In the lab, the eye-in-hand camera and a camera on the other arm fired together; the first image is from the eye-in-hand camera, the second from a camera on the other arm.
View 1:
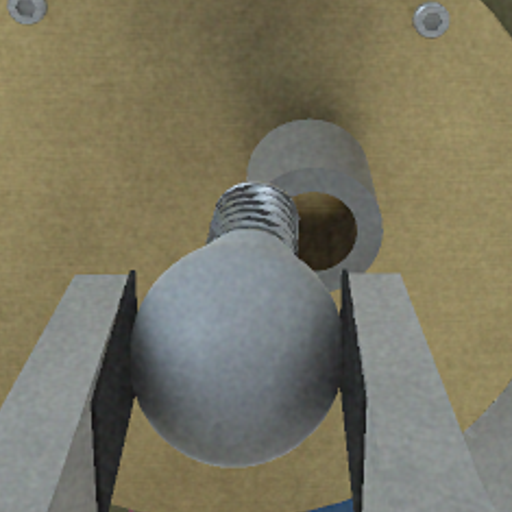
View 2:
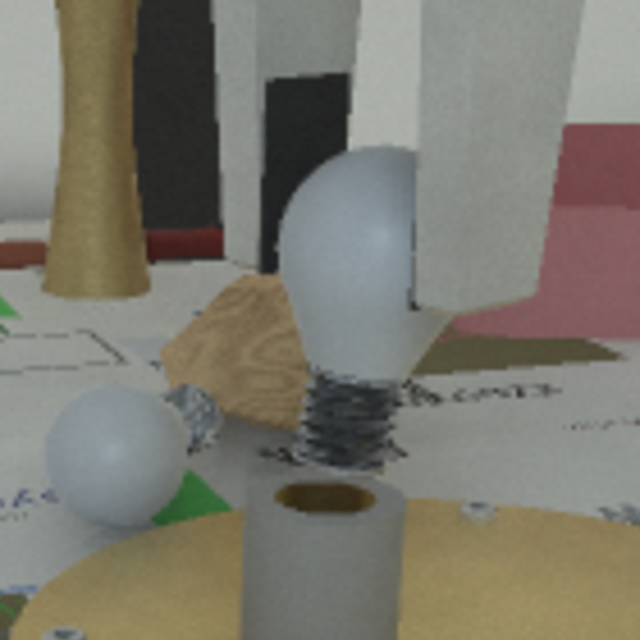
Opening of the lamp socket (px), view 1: (313, 232)
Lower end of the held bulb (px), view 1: (256, 215)
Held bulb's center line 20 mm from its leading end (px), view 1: (243, 312)
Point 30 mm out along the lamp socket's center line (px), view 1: (323, 353)
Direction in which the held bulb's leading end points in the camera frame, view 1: [0.01, -0.40, 0.92]
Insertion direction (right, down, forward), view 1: [-0.05, -0.29, 0.96]
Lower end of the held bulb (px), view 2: (338, 463)
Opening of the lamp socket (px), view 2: (325, 497)
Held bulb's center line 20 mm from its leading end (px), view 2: (369, 301)
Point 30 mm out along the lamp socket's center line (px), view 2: (337, 267)
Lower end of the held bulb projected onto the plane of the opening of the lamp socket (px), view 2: (335, 526)
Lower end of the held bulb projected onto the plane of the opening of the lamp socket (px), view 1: (257, 189)
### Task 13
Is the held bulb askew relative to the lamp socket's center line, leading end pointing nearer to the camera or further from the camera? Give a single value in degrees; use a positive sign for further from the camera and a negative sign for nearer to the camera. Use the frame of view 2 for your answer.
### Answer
-3
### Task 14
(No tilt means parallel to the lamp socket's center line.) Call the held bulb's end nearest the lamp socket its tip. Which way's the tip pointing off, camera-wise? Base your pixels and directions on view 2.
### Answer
Toward the camera.
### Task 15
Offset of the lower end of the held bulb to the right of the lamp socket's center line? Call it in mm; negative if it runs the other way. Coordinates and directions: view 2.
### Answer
1
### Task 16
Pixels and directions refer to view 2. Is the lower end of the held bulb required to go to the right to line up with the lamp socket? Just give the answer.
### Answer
No
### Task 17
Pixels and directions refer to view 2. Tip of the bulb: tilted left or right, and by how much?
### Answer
Left by 7°
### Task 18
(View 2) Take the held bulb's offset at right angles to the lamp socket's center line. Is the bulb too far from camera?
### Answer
No
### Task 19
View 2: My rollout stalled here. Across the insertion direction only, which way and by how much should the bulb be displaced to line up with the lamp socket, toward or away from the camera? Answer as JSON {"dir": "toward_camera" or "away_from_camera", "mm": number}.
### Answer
{"dir": "away_from_camera", "mm": 11}
